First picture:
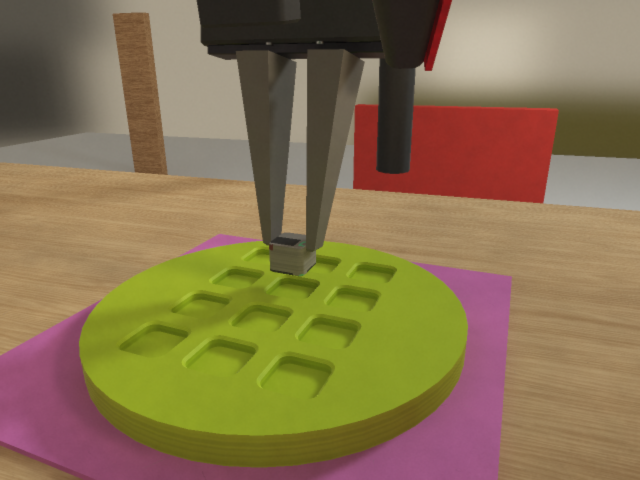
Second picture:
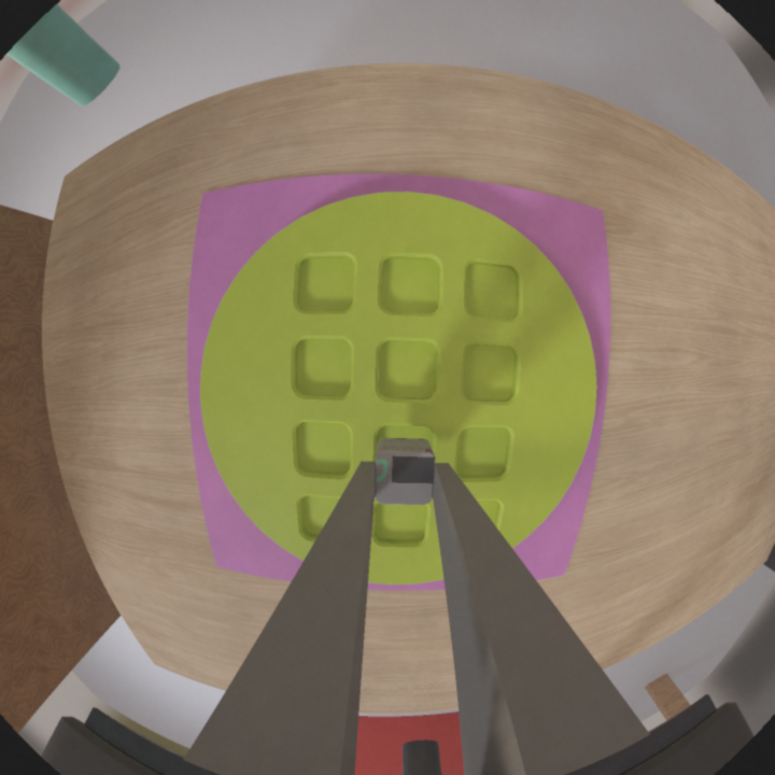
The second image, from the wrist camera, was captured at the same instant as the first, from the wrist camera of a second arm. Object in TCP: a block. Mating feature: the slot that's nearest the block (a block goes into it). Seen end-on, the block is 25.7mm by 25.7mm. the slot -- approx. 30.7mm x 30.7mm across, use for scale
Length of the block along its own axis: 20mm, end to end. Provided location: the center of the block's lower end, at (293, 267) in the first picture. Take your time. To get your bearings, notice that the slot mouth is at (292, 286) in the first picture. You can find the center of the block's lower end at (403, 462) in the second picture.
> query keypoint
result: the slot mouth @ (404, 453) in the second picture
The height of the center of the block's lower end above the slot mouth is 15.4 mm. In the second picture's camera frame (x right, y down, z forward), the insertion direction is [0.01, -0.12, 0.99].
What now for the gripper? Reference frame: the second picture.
It's lined up and straight, so push it straight in.
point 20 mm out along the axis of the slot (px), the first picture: (291, 260)
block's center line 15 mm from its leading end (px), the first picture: (292, 247)
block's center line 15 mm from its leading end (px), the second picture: (404, 474)
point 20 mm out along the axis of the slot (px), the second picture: (406, 467)
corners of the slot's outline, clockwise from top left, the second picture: (376, 425), (434, 427), (430, 479), (375, 478)
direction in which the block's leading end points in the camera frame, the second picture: [0.01, -0.12, 0.99]
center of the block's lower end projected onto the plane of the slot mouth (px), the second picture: (401, 452)
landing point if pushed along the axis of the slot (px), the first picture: (293, 287)
